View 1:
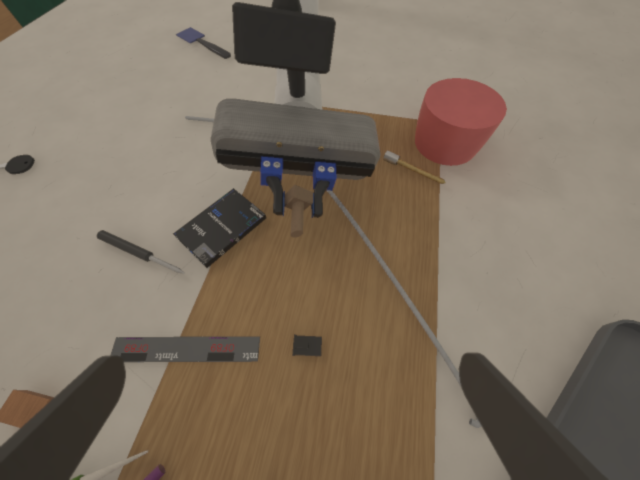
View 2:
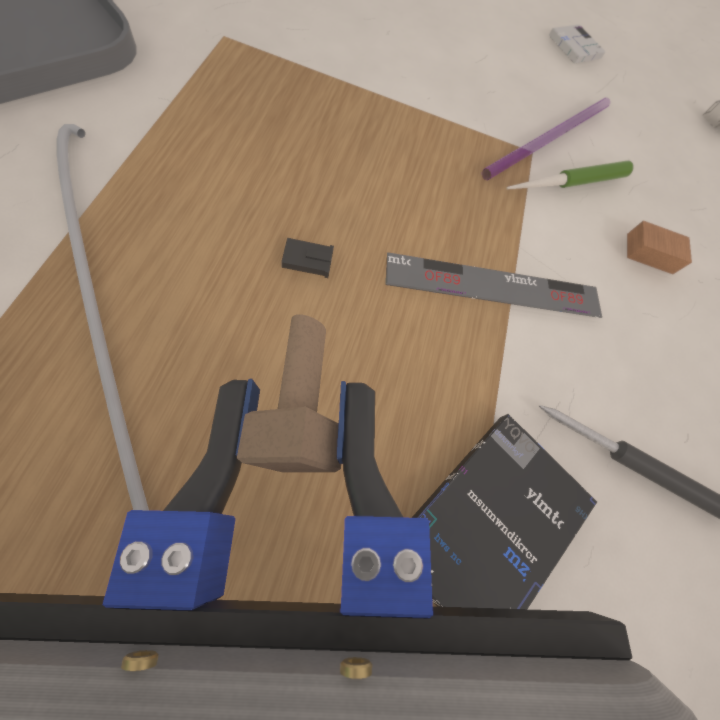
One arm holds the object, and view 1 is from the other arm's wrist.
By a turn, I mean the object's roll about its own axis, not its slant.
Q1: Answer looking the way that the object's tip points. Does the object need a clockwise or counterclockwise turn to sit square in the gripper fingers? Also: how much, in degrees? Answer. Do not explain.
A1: clockwise, 25°

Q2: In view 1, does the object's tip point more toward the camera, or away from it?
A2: toward

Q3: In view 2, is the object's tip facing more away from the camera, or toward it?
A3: away

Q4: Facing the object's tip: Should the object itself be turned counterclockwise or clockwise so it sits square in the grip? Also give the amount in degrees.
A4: counterclockwise, 25°

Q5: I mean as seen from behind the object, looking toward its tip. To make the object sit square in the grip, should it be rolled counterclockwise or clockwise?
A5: clockwise

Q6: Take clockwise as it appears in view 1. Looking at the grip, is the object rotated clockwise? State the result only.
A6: yes
